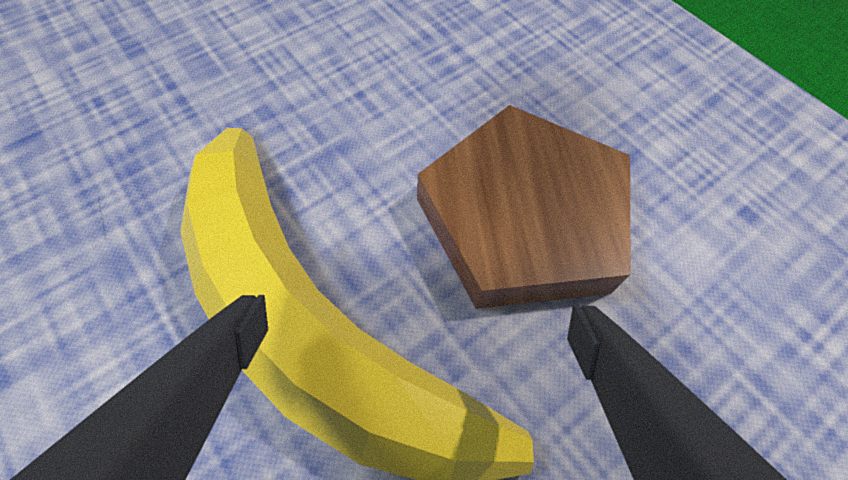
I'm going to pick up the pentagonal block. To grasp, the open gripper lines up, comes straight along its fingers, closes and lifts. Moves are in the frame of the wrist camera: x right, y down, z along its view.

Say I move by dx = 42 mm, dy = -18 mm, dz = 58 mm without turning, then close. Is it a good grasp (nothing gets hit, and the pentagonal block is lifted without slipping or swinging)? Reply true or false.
true
